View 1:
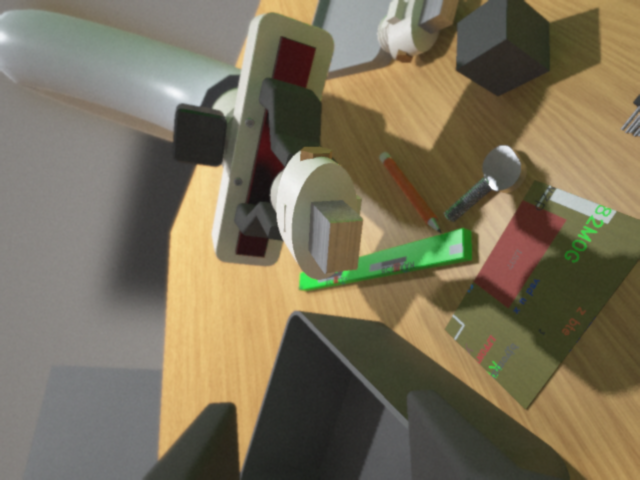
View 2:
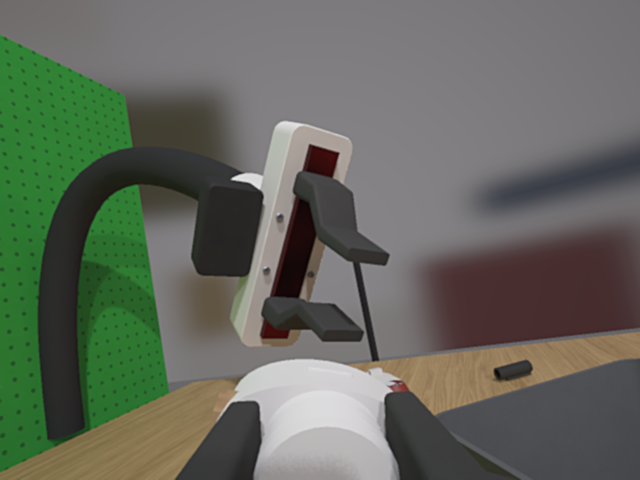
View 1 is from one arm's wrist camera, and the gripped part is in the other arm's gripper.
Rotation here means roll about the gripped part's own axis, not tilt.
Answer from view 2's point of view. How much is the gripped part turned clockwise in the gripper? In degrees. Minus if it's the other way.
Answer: 12

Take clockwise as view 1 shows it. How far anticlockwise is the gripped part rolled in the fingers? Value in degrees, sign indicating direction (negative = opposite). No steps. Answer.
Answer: 12

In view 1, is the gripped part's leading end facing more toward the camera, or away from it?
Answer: toward
